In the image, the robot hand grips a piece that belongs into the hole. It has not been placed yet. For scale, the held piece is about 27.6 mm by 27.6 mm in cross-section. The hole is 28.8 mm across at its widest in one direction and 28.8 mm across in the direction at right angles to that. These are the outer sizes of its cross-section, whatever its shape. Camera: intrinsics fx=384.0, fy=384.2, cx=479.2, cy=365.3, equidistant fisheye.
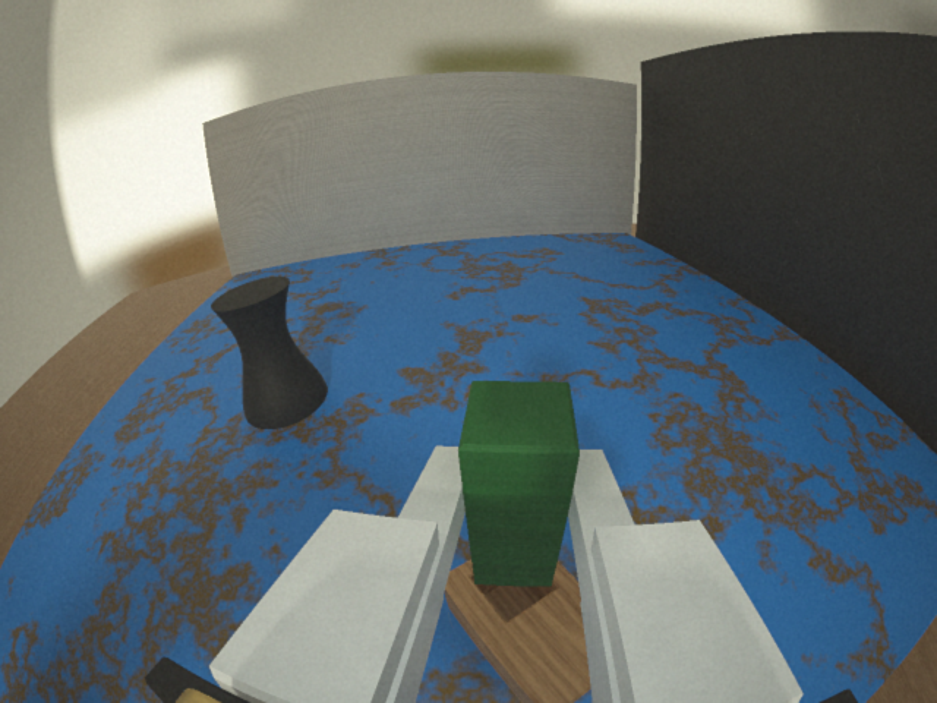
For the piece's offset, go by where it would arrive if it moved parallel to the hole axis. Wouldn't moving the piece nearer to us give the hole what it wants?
No
